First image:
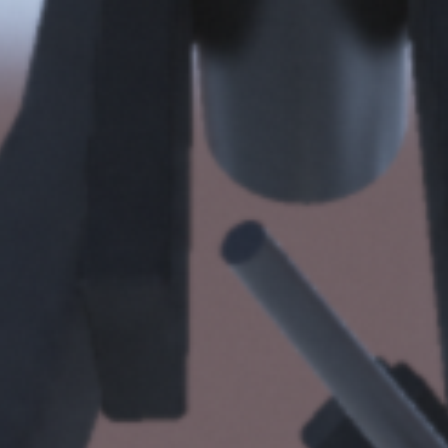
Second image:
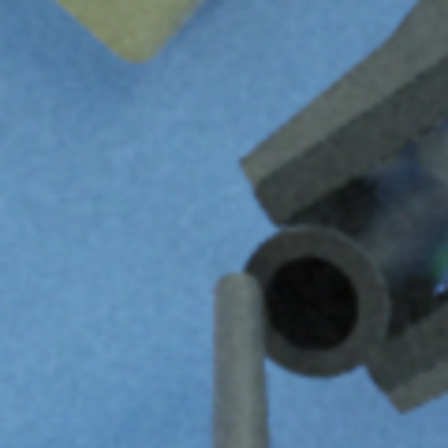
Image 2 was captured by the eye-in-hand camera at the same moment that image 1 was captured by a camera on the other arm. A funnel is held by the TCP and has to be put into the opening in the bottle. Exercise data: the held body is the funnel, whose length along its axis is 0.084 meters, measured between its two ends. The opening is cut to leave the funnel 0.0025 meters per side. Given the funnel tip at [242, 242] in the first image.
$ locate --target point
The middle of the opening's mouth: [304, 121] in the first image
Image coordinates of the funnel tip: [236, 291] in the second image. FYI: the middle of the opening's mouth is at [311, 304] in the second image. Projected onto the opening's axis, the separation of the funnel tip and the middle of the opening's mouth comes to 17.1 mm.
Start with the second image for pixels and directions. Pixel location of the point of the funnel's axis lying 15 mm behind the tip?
[239, 375]
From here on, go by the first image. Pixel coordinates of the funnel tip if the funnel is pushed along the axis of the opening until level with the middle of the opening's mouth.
[233, 134]
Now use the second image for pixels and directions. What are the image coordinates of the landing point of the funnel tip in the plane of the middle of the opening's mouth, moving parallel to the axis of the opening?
[289, 251]
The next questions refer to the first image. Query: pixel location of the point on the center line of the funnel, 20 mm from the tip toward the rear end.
[338, 358]
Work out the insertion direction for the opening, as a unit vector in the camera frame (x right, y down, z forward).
[-0.08, -0.74, -0.67]
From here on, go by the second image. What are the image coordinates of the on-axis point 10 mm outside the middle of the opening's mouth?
[282, 329]
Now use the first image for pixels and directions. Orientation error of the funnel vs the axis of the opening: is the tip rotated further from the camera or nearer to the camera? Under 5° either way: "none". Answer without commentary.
Further
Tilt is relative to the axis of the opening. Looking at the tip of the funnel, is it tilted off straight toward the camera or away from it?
Away
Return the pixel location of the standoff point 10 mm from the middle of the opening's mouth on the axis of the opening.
[306, 186]
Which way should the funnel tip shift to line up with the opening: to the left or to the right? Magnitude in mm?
Right, 6.4 mm
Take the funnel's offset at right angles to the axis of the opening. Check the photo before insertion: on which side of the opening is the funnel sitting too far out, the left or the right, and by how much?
The left, 6.4 mm
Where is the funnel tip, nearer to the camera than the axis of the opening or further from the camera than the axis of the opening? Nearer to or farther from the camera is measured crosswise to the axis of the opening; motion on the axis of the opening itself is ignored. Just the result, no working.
Nearer
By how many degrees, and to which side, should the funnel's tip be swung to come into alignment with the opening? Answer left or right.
26.1 degrees, right
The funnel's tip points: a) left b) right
a
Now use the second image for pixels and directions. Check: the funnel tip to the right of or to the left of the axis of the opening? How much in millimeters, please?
Left, 2.8 mm
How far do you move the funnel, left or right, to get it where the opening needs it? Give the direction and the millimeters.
2.8 mm right
